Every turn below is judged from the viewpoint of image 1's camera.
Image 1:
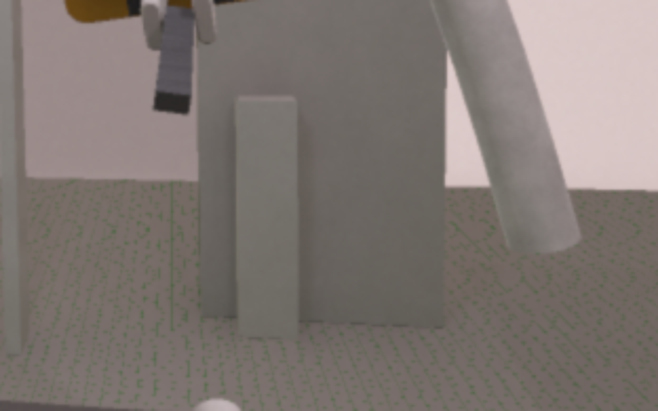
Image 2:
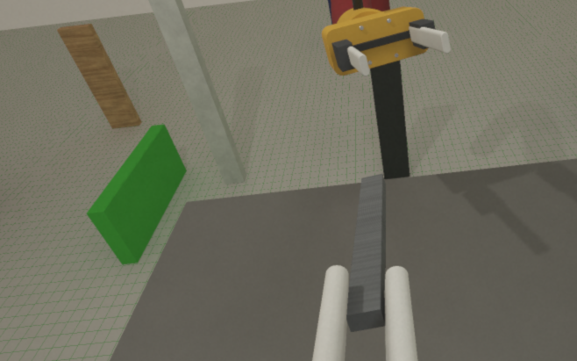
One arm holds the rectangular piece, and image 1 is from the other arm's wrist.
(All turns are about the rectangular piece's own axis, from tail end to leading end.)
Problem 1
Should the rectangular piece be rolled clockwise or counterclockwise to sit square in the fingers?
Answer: Counterclockwise
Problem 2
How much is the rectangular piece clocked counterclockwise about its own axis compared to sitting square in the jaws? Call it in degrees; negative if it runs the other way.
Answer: -16
